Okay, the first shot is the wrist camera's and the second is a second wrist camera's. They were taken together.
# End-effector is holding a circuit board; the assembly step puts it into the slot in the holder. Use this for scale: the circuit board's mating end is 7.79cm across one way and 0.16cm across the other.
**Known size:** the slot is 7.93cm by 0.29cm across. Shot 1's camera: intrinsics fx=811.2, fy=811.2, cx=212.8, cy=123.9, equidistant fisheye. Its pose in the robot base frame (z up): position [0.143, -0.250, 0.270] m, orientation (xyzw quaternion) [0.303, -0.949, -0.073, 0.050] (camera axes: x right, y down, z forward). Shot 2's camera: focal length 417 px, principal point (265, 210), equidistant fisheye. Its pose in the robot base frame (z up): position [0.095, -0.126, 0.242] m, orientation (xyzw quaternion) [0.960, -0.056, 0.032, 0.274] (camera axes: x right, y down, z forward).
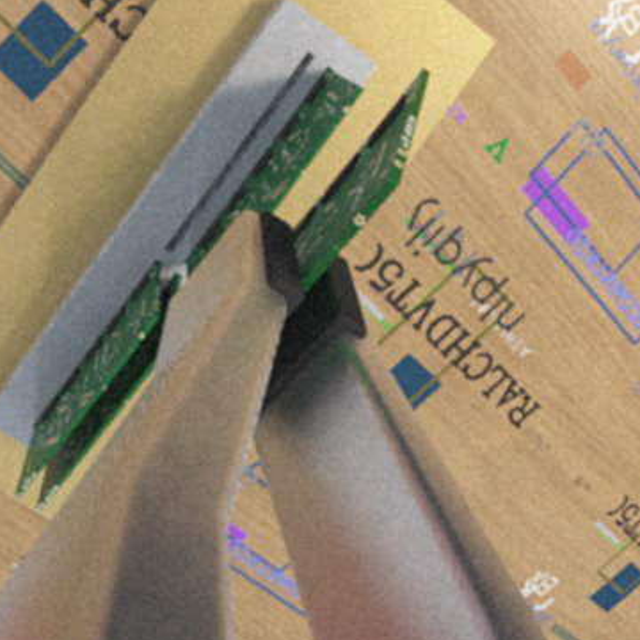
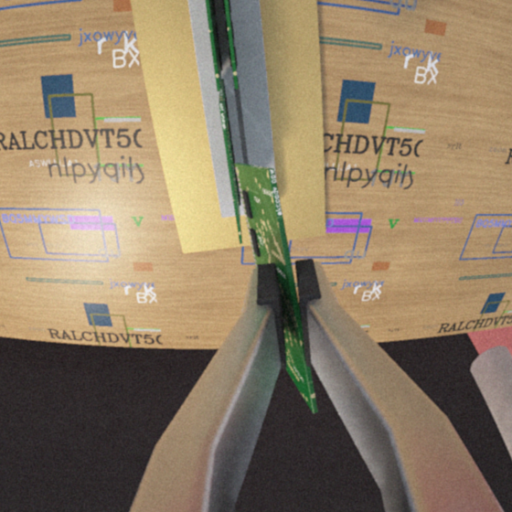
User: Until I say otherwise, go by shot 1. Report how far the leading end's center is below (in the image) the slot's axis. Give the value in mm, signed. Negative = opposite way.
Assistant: -7.7
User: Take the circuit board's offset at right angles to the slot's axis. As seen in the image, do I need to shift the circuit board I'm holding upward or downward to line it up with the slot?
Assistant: downward
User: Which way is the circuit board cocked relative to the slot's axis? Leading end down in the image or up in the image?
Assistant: up
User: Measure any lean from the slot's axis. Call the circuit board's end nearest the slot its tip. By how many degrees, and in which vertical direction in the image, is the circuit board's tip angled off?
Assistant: 11° up
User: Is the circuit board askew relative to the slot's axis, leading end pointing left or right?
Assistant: right
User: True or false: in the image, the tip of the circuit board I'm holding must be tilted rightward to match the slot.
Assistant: False
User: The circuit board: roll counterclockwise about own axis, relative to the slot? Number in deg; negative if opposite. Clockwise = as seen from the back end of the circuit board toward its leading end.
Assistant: 2
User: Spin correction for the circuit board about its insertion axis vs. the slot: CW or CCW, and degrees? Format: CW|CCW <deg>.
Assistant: CW 2
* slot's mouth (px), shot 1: (238, 154)
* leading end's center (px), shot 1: (309, 215)
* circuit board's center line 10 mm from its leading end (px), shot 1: (297, 238)
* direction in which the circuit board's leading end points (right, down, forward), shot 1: [0.32, -0.34, 0.88]
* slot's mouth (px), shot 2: (243, 142)
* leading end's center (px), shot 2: (256, 260)
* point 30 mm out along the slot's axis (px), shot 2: (246, 164)
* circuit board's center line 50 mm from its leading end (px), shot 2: (295, 306)
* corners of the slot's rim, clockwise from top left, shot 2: (232, 78), (238, 77), (252, 200), (248, 200)
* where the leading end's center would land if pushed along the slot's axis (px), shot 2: (244, 158)
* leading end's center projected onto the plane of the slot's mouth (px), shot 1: (258, 130)
